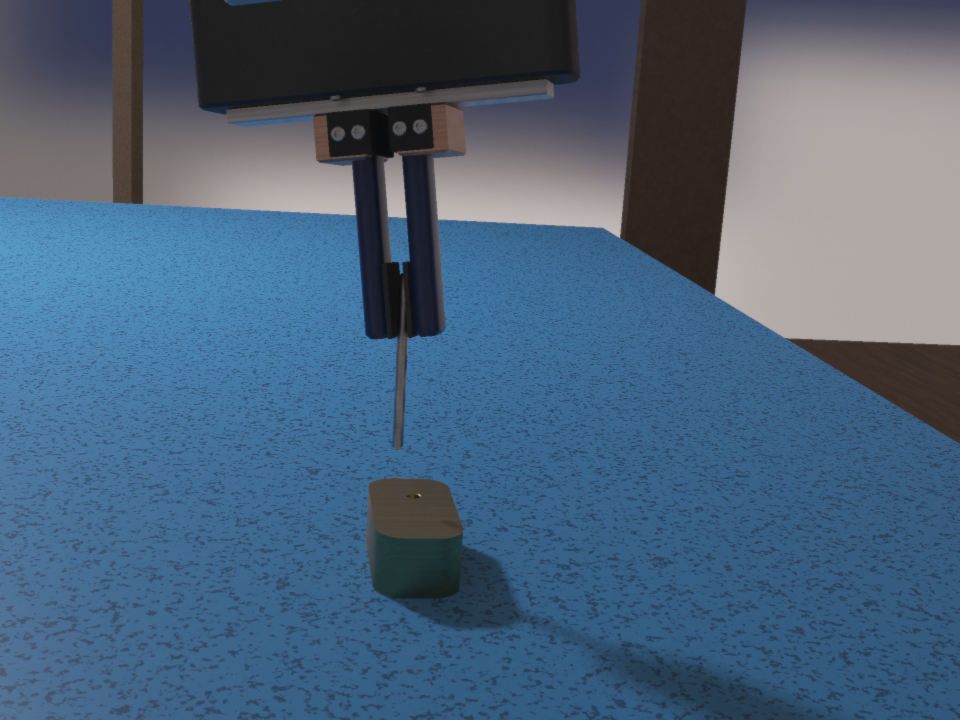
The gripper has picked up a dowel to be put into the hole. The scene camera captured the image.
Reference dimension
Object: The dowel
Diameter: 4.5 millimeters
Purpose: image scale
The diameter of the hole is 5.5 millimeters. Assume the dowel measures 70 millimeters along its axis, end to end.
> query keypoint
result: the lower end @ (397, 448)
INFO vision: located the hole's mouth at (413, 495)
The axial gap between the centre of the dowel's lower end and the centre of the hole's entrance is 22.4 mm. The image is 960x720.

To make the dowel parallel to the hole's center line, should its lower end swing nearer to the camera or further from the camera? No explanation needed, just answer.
Further

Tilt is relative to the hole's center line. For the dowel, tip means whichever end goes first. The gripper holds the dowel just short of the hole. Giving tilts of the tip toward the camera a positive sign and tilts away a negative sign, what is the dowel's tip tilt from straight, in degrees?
+7°

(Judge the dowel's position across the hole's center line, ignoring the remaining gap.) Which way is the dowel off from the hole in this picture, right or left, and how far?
Left, 8 mm

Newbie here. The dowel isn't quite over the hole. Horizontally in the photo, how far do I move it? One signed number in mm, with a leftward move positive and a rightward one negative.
-8 mm

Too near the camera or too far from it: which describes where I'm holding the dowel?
Too near the camera.

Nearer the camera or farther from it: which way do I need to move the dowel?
Farther from it.

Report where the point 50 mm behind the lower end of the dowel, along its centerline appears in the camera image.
(403, 324)

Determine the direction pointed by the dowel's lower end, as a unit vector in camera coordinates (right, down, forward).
[-0.05, 0.99, 0.09]

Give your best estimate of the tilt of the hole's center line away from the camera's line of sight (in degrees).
71 deg

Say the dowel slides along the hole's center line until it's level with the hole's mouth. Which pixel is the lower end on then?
(394, 500)
